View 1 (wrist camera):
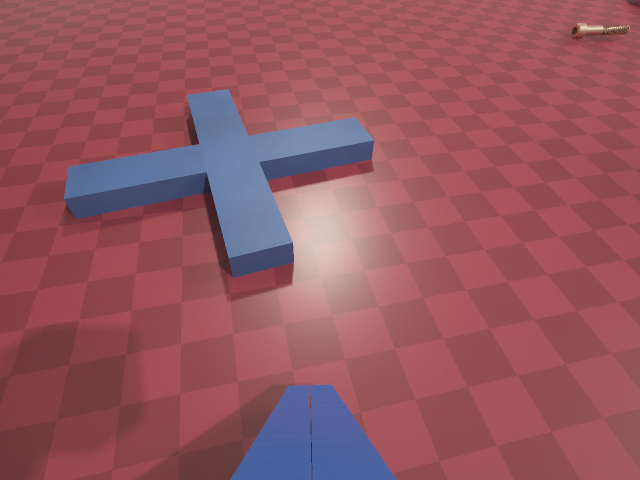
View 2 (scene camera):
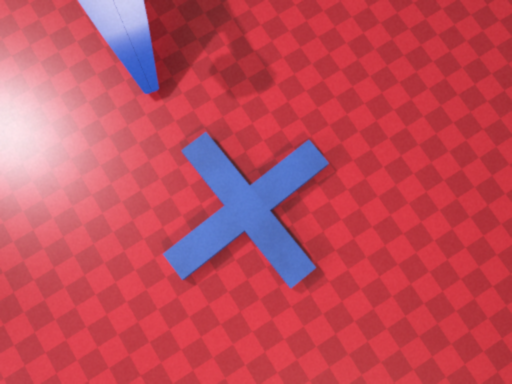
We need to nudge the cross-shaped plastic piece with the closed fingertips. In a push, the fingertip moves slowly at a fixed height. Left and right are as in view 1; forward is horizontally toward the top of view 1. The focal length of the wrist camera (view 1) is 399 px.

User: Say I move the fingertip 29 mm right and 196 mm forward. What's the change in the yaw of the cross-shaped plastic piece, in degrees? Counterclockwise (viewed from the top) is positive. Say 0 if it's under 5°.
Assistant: 23
